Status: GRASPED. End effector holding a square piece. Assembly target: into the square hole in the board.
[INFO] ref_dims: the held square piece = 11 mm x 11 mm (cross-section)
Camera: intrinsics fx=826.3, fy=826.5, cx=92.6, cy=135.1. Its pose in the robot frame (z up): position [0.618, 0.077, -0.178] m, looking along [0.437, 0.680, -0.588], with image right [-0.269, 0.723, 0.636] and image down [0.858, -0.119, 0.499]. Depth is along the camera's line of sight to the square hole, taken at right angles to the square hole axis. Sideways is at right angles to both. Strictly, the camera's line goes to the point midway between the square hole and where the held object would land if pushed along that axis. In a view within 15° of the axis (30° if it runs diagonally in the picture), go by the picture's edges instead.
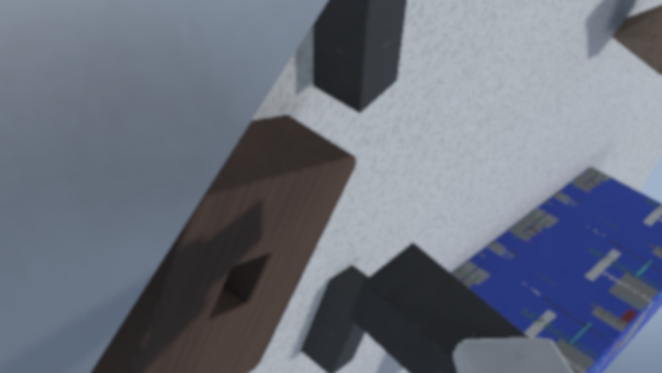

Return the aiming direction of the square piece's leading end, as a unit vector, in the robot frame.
[-0.11, 0.00, -0.99]

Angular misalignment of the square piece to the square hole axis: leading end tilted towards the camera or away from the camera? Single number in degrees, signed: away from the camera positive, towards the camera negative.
-3

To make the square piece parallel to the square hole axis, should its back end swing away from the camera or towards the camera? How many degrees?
Towards, 3°

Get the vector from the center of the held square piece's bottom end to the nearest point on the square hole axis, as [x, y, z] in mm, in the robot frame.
[16.5, -0.6, 0.0]

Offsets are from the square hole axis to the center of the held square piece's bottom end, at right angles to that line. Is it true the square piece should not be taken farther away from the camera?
No

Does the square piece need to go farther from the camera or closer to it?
Farther from the camera, by 8 mm.

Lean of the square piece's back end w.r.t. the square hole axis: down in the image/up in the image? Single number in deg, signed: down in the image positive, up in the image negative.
+6

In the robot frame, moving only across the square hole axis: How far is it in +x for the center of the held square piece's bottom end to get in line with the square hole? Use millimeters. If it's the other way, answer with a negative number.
+17

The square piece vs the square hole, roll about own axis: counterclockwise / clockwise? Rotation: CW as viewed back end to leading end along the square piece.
Counterclockwise

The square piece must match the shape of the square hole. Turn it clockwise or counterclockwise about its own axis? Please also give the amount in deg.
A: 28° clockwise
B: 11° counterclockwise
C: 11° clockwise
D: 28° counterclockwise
A

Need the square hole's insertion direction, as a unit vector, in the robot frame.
[0.00, 0.00, -1.00]

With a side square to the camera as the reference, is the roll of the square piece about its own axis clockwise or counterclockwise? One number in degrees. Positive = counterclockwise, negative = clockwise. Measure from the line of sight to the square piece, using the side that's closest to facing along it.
-33

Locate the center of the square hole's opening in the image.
x=240, y=286

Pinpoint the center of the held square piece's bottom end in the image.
x=380, y=280

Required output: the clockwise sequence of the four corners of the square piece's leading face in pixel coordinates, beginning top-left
x=363, y=281, x=414, y=240, x=396, y=279, x=347, y=318

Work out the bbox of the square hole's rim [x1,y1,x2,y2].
[208, 253, 272, 321]

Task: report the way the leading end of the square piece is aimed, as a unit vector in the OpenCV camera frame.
[-0.60, -0.59, 0.54]

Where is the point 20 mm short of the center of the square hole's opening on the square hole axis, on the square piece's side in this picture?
x=335, y=364

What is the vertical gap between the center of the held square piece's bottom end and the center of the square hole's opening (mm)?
20 mm

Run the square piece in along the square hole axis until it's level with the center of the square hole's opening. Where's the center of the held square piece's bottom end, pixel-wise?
x=278, y=206

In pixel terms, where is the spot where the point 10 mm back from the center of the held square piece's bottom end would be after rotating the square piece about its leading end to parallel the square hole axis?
x=440, y=322
